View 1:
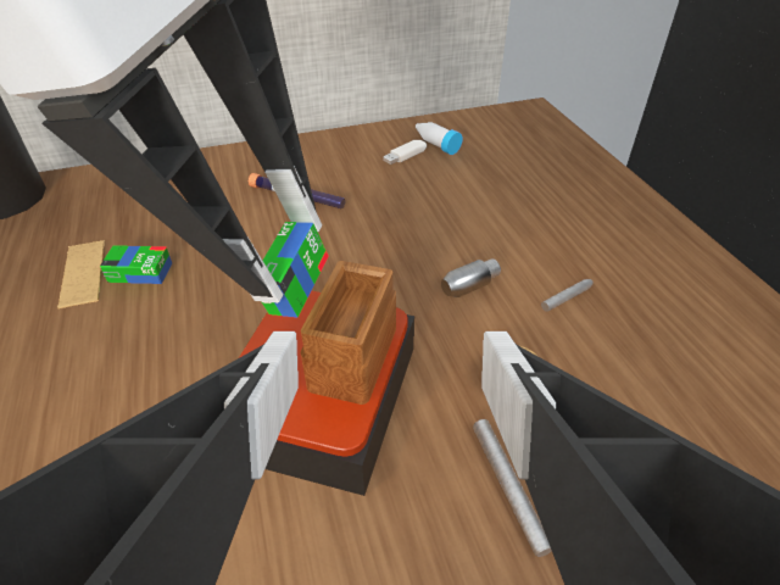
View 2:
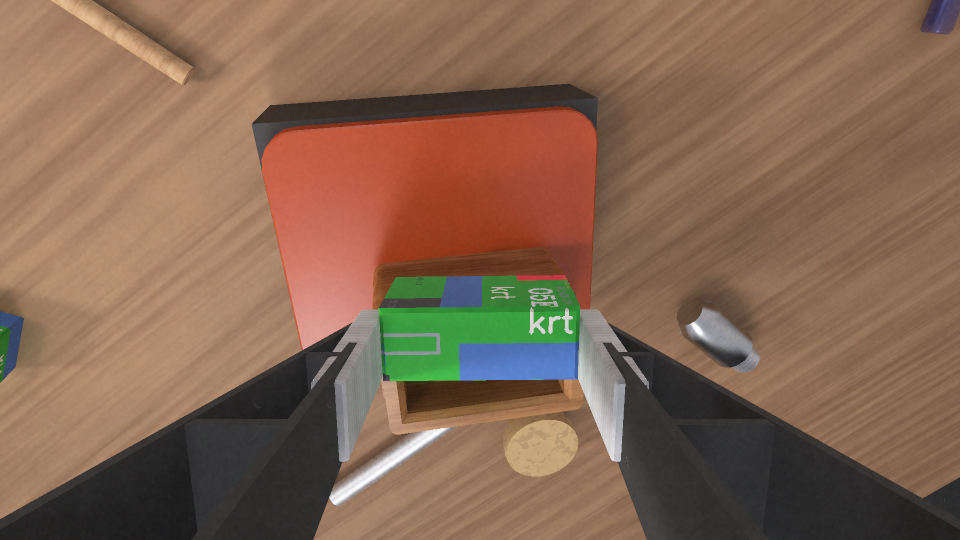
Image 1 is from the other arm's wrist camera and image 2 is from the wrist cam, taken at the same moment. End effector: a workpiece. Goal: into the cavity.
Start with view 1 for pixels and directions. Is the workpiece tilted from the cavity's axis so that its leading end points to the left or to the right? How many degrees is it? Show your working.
Leading end at [300, 285]
20 mm back along its center line: [286, 260]
If it were straight, that would be at [296, 257]
The difference has a component of 9.4 px to the left
At about 1.93 px/mm, that's 9.4 / 1.93 = 4.9 mm
Its rear end leans asin(4.9 / 20) = 14° that way, so its leading end points to the right
So: Right, 14 degrees
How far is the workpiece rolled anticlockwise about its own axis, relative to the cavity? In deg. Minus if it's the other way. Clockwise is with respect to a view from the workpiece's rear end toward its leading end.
-3
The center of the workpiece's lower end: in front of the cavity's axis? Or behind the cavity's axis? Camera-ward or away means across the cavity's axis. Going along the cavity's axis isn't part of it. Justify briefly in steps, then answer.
View 1: leading end at [300, 285], cavity at [349, 299]
View 2: leading end at [480, 306], cavity at [486, 378]
Let g be the gap along the axis, d the offset away from view 1's camera, and s the offset to the right in view 1
s ≈ -25.5 mm
In view 1 it looks 9.9 mm out along the axis: 0.72 g + 0.69 d + 0.04 s = 9.9
In view 2 it looks 3.4 mm across the axis (right is positive): 0.96 d + 0.27 s = 3.4
Solving: g = 4.9 mm, d = 10.7 mm
So: Behind
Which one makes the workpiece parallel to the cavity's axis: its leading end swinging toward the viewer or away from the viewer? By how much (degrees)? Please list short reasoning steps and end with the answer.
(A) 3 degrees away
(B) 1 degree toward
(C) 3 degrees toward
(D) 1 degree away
Leading end at [300, 285]
20 mm back along its center line: [286, 260]
If it were straight, that would be at [296, 257]
The difference has a component of 1.2 px toward the viewer
At about 1.2 px/mm, that's 1.2 / 1.2 = 1.0 mm
Its rear end leans asin(1.0 / 20) = 3° that way, so its leading end points away from the viewer
So: C
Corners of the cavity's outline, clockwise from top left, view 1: [344, 267], [381, 274], [354, 335], [313, 327]
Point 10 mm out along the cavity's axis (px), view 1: [348, 286]
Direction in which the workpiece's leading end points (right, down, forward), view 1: [0.24, 0.65, 0.72]
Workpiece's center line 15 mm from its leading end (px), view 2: [480, 326]
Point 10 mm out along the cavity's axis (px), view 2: [492, 399]
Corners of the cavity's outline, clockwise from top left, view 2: [400, 357], [567, 336], [565, 396], [407, 418]
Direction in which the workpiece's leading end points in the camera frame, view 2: [0.01, -0.26, 0.97]
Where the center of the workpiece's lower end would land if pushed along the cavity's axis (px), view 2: [477, 297]
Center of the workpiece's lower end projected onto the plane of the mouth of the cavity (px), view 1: [301, 292]
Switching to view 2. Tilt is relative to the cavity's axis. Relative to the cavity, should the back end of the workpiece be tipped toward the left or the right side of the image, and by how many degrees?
Toward the right side, 6 degrees
